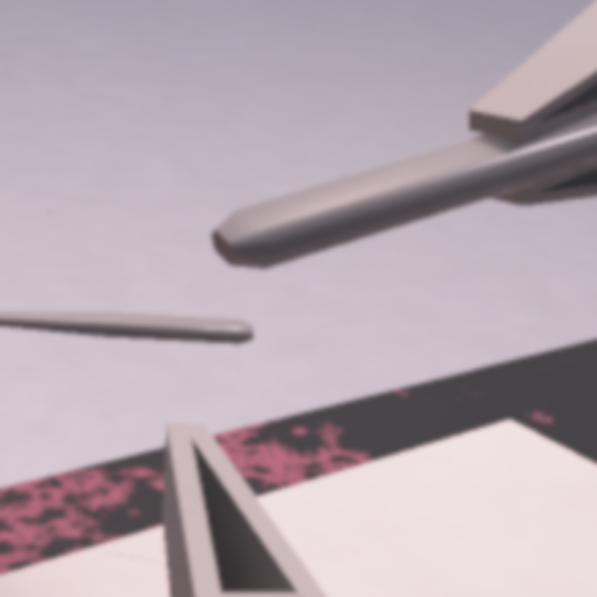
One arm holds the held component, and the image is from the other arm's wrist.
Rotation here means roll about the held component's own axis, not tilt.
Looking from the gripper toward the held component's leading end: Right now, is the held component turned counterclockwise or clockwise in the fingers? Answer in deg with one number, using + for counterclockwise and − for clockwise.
+8
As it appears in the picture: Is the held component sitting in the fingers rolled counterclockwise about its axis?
no
